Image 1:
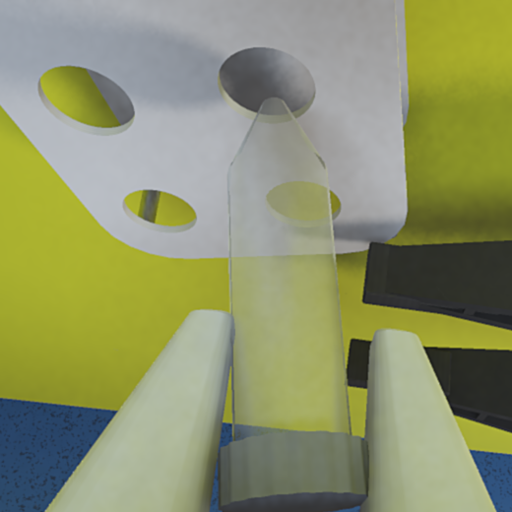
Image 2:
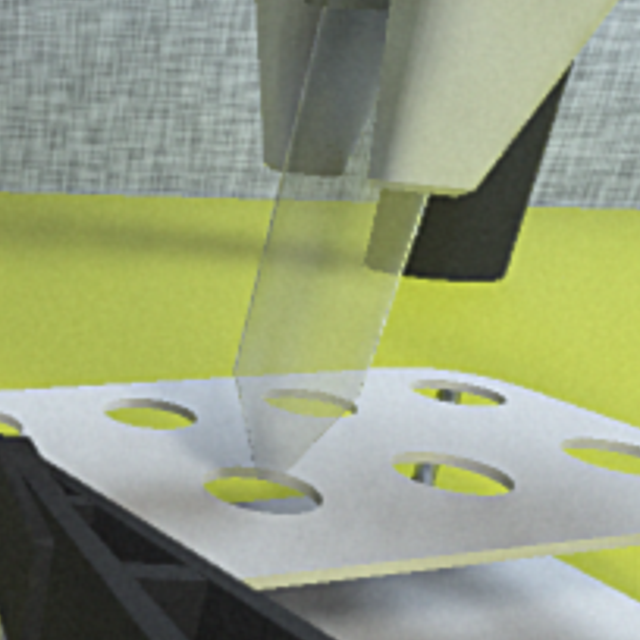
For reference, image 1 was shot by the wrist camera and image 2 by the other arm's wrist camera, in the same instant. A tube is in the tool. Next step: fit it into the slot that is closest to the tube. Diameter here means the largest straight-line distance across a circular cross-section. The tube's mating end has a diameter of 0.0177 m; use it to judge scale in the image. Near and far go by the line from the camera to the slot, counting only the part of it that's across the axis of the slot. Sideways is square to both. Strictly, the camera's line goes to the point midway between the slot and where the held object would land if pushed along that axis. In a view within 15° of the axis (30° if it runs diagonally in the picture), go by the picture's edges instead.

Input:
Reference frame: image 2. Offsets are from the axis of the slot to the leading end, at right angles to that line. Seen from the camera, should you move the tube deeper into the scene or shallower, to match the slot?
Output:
Deeper

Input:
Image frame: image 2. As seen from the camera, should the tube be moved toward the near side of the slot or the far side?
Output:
far

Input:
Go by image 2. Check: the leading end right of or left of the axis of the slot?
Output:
Right

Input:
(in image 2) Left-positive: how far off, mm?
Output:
-0.6 mm

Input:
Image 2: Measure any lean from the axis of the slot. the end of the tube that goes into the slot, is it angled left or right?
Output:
left

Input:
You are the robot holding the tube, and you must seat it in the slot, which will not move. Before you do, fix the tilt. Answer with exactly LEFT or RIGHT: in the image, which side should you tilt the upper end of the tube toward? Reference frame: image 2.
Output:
LEFT

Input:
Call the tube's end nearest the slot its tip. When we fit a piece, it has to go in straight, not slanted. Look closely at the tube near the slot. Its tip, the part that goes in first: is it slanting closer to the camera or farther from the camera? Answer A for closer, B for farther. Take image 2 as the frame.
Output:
B

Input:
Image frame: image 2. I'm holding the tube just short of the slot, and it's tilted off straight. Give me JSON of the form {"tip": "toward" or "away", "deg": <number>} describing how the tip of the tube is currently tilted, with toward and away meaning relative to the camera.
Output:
{"tip": "away", "deg": 7}
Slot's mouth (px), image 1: (266, 88)
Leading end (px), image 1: (273, 106)
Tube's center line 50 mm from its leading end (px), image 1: (287, 356)
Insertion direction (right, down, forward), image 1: [0.07, -0.92, 0.38]
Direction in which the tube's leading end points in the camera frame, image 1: [-0.07, -0.93, 0.37]
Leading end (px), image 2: (269, 470)
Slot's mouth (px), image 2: (260, 489)
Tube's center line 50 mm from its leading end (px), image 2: (366, 137)
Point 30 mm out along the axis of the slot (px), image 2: (301, 306)
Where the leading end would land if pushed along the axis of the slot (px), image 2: (264, 493)
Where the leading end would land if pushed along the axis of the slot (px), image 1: (275, 89)

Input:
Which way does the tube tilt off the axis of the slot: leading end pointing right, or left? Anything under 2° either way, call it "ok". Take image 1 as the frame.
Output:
Left

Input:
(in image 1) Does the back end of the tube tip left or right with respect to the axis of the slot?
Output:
Right
